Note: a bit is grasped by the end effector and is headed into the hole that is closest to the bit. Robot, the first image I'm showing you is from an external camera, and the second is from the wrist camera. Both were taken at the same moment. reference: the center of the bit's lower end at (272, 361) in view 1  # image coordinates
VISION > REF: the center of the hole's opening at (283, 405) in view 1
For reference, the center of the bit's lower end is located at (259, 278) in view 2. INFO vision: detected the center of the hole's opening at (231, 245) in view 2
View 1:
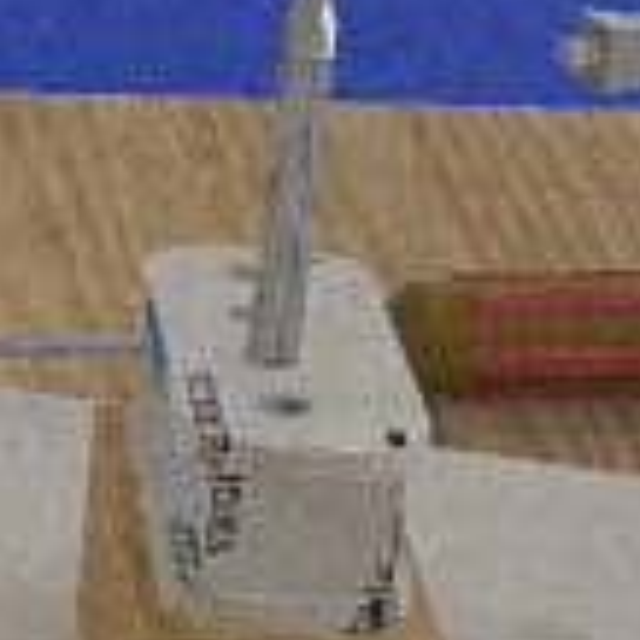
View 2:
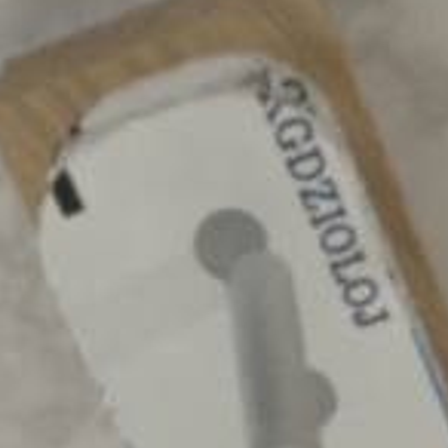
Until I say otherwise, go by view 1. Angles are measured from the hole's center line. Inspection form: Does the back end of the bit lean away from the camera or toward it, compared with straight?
The back end leans 13° away from the camera.

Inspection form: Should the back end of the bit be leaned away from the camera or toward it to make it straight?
The back end should be leaned 13° toward the camera.

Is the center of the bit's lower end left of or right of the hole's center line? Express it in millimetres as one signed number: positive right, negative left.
-2

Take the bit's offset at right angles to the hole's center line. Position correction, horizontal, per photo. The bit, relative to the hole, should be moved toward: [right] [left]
Right

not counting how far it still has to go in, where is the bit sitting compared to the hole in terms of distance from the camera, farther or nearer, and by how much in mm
farther, 2 mm
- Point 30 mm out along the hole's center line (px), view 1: (312, 150)
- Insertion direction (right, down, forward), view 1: [-0.02, 0.88, 0.48]
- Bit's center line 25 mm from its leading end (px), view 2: (281, 424)
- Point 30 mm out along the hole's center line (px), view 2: (231, 338)
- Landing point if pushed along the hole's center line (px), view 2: (258, 266)
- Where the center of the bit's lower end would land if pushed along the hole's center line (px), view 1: (268, 397)
